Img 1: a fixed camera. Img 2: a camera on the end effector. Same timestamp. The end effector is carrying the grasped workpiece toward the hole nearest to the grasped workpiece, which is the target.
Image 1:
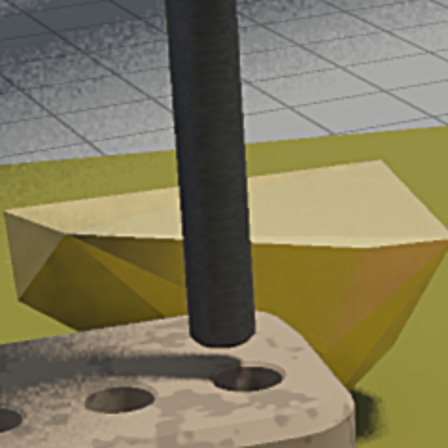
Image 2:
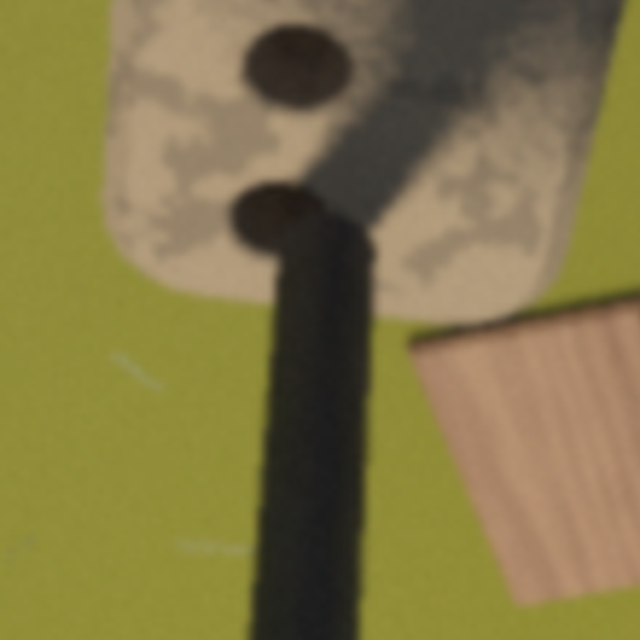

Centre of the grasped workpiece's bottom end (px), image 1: [223, 338]
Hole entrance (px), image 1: [247, 376]
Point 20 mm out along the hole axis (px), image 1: [234, 169]
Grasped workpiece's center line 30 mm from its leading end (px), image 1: [201, 19]
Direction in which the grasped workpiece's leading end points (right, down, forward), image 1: [0.04, 0.89, 0.45]
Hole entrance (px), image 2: [280, 223]
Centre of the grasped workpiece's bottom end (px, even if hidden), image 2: [327, 244]
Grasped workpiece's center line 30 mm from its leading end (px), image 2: [305, 615]
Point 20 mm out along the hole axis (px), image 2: [262, 455]
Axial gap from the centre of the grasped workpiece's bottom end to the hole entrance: 2.8 mm
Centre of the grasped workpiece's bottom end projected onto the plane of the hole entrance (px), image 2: [329, 213]
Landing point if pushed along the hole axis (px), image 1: [225, 366]
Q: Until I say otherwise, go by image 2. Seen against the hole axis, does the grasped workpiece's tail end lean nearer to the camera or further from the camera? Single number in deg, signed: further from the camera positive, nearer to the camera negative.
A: 0
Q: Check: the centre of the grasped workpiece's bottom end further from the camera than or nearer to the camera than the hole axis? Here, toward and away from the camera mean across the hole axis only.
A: Nearer
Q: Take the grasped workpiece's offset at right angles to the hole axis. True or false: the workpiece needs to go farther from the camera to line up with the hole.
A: True
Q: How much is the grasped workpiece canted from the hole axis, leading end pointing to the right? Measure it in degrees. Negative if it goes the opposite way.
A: 0
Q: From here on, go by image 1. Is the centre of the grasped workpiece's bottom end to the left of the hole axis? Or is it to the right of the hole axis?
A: Left
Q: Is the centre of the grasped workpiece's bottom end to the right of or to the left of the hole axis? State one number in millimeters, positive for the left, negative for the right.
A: 2.0
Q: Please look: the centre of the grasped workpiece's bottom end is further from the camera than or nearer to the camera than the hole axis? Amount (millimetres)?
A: Further, 2.6 mm
